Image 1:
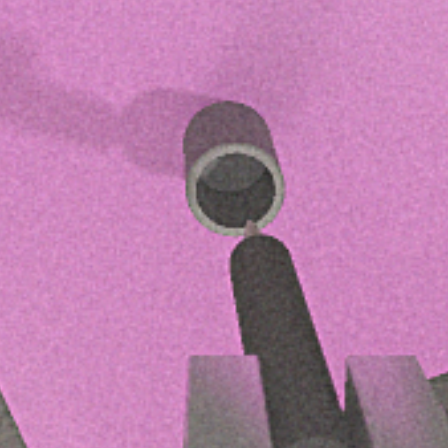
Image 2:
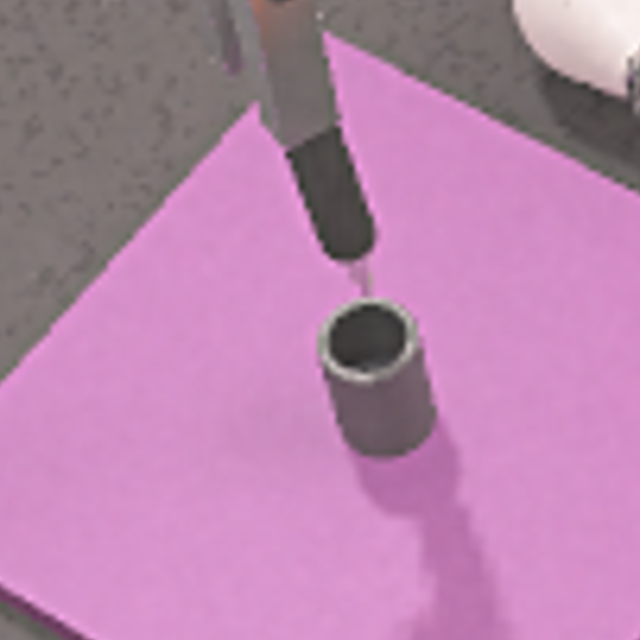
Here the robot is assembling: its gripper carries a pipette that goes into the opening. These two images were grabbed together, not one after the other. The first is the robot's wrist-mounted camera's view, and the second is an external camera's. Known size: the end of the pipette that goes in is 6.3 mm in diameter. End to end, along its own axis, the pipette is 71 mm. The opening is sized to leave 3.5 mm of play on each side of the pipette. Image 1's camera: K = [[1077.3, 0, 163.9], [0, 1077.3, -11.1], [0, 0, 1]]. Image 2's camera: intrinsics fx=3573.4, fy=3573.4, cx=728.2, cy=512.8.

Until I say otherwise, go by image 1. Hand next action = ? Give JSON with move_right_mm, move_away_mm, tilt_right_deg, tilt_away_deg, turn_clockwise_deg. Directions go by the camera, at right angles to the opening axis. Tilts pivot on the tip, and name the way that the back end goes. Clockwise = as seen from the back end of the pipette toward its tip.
{"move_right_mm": -1.4, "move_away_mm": -3.1, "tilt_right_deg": -1, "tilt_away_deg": 3, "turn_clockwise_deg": 0}
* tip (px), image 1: [250, 223]
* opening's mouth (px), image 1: [235, 190]
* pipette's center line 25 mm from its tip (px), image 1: [266, 287]
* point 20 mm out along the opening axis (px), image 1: [244, 242]
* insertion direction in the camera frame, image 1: [0.00, -0.19, 0.98]
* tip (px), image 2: [370, 297]
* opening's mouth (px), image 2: [367, 338]
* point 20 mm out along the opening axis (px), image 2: [348, 266]
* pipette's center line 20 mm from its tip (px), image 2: [344, 226]
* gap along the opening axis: 0.67 cm
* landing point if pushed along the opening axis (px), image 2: [376, 321]
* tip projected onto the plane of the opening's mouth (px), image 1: [246, 207]
